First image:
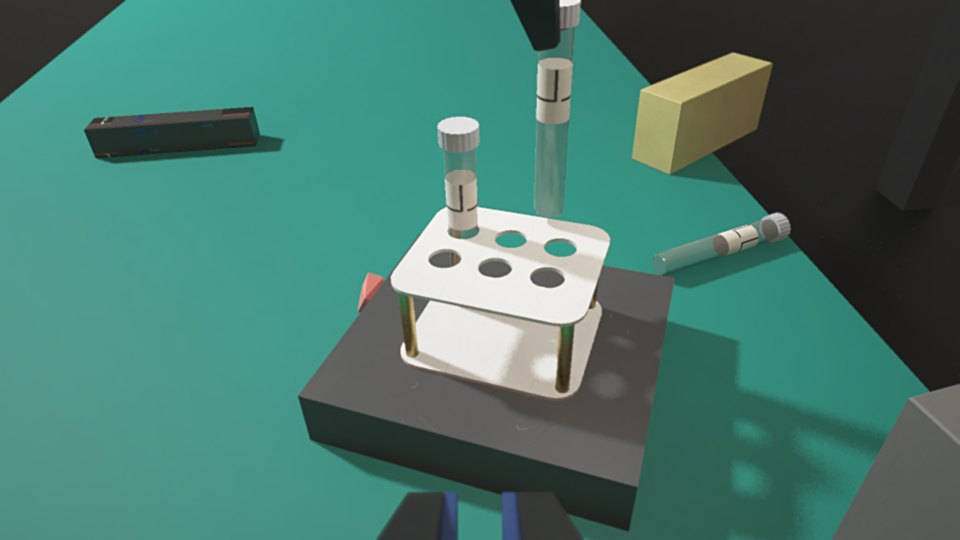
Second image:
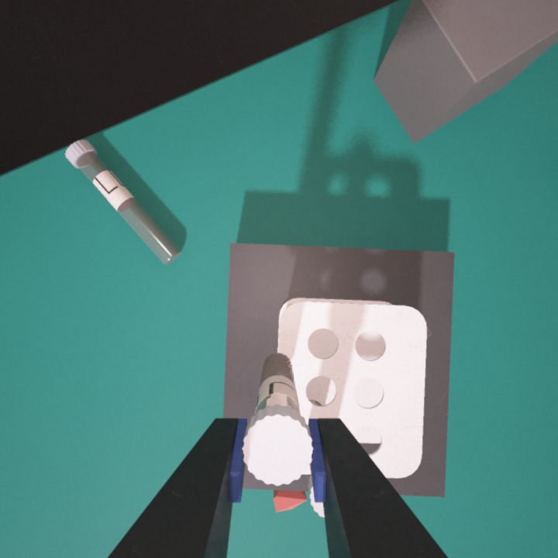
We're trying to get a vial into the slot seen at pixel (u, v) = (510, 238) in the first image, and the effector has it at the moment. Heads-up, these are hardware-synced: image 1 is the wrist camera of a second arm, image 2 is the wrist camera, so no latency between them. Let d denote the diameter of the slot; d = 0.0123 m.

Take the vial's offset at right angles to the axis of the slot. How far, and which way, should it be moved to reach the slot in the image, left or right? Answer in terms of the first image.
13.9 mm left

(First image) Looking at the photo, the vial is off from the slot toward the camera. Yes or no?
No

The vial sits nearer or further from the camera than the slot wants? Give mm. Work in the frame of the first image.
Further, 14.5 mm.
